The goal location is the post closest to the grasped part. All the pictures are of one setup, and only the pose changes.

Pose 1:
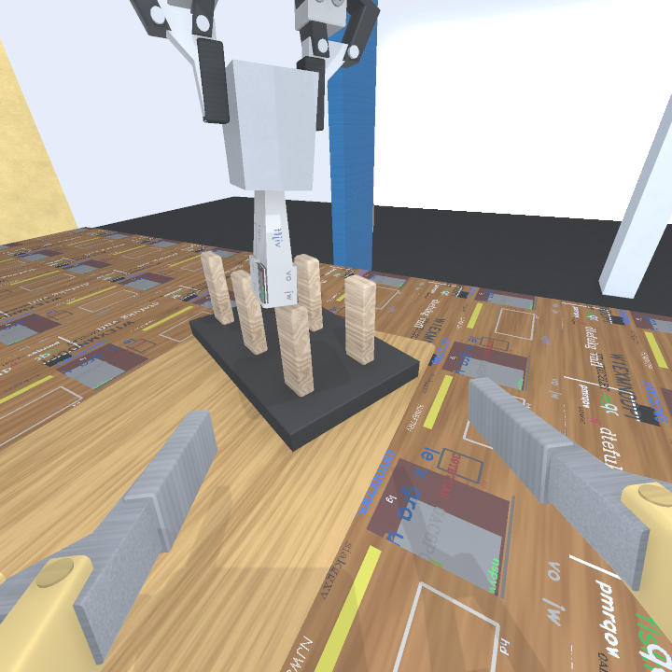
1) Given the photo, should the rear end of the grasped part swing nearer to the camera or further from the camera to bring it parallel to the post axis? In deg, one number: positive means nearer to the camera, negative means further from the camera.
3
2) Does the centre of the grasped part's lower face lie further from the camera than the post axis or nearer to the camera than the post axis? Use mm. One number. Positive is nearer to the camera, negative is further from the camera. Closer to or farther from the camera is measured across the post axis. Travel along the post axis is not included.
9.1
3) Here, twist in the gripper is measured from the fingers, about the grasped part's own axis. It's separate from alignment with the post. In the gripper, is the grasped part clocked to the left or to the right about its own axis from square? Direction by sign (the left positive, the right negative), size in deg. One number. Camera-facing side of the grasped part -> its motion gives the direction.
0
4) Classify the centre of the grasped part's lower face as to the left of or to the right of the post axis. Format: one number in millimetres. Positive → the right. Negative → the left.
-9.0
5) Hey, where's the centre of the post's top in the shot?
(289, 302)
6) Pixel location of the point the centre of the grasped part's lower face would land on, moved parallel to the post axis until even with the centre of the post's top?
(275, 310)
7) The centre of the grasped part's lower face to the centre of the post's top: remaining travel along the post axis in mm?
8.6 mm

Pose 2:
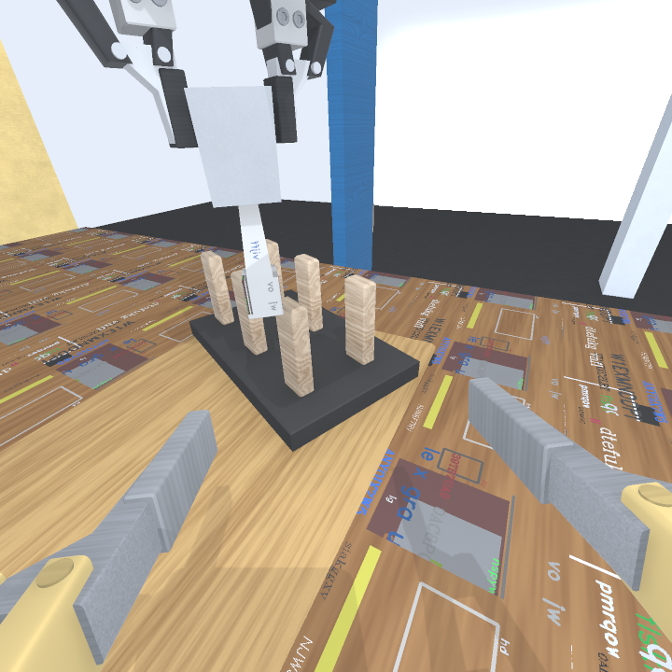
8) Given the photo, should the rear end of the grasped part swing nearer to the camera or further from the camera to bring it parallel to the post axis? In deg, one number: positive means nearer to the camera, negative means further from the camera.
5
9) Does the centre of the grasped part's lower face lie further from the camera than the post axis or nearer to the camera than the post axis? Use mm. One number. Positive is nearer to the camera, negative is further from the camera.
7.2
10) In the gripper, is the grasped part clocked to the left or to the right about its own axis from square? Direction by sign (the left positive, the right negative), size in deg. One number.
24
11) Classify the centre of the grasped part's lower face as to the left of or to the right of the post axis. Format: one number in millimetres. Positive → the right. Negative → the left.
-14.8
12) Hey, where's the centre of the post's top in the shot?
(289, 302)
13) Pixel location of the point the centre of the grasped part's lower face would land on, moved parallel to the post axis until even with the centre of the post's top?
(265, 310)
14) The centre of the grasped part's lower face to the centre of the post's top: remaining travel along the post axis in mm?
1.6 mm

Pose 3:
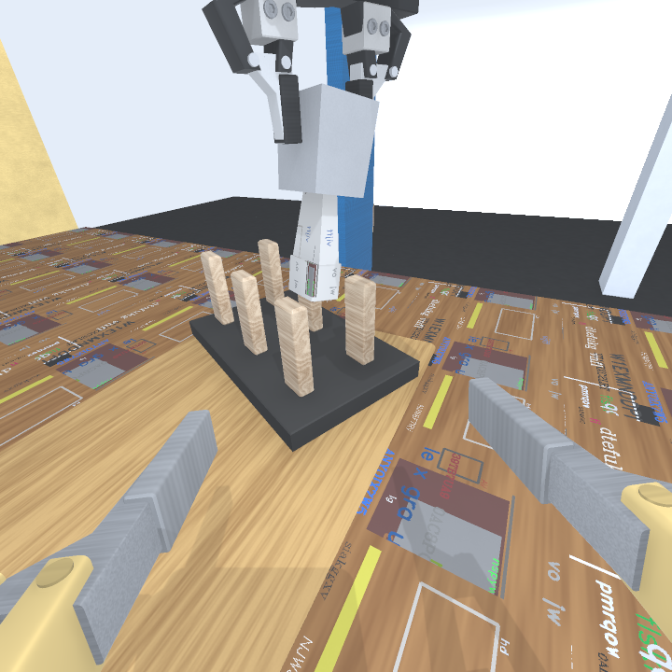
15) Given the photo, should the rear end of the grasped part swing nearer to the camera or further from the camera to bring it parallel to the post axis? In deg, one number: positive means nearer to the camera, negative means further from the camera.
7
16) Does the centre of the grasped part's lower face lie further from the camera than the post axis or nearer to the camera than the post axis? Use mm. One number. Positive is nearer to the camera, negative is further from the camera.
-4.7
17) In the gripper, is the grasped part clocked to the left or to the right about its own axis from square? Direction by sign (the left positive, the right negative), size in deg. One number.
1
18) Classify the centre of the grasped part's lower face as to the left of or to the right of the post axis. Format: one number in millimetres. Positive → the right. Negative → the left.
14.4
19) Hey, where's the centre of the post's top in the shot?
(289, 302)
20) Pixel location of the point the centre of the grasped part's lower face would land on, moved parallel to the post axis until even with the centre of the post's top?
(312, 297)
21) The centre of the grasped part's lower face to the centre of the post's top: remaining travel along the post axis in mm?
2.4 mm
